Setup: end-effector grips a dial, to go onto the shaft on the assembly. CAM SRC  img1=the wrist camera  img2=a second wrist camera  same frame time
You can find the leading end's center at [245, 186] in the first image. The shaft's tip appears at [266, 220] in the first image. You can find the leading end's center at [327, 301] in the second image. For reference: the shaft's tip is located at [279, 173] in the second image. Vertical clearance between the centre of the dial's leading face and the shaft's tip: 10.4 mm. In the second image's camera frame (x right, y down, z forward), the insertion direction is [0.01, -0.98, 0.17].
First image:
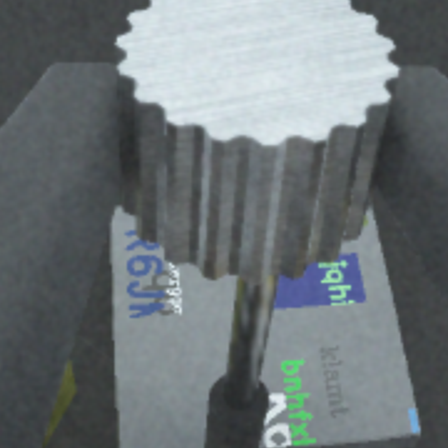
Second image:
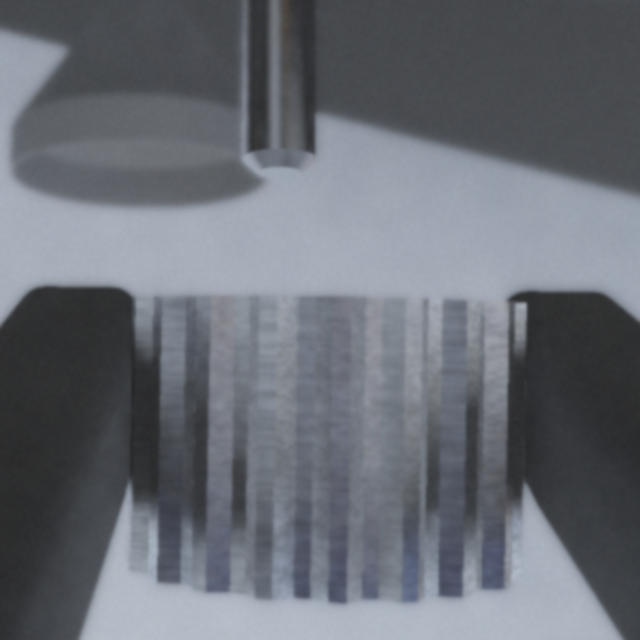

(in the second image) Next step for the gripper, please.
Swing the dial's rear end 8.6° nearer to the camera, pivoting on its leading end. Shift the dial 3.6 mm to the left and 2.2 mm further from the camera. Then slide it straight on.
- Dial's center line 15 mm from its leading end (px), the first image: [255, 84]
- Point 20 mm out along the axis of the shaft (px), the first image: [281, 116]
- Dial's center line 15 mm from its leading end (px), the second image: [323, 504]
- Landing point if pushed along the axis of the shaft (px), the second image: [326, 165]
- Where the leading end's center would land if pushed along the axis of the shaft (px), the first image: [240, 236]

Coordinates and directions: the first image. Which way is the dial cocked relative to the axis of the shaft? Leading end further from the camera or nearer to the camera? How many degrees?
Nearer, 8.6°

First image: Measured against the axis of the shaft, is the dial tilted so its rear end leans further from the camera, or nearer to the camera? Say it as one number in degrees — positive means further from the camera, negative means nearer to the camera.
+8.6
